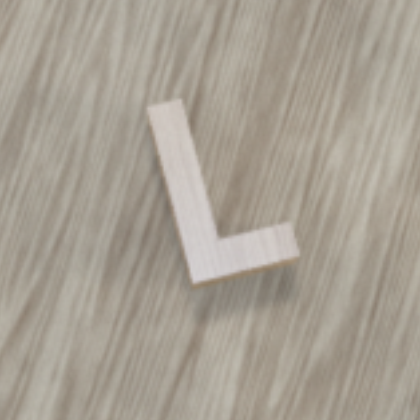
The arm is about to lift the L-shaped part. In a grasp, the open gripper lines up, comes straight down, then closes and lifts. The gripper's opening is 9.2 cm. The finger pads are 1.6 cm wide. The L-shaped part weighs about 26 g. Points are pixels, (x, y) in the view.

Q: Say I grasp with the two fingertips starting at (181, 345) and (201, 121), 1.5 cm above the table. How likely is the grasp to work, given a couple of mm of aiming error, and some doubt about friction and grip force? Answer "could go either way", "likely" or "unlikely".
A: unlikely
